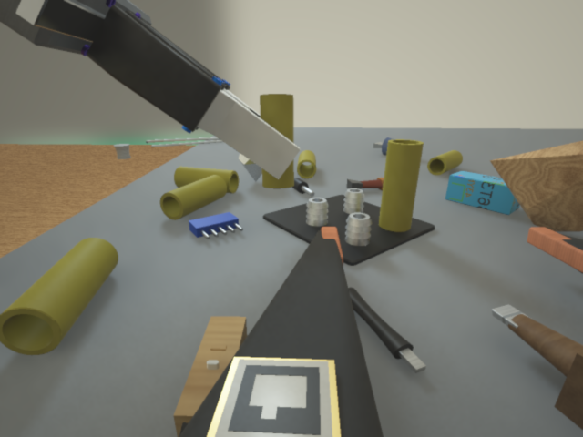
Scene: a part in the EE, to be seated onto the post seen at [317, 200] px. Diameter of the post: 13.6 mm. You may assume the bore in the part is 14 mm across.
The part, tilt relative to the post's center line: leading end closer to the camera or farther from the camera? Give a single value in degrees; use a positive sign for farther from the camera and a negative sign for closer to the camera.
-6
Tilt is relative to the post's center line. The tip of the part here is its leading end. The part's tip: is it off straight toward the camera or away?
Toward, by 6°.
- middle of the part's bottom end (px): (278, 185)
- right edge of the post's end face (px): (326, 200)
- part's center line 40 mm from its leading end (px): (276, 114)
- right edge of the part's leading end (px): (294, 185)
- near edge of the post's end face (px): (318, 203)
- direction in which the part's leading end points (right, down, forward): [0.01, 0.96, 0.27]
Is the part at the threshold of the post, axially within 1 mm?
no
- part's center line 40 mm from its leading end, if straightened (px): (277, 114)
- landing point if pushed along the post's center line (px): (278, 201)
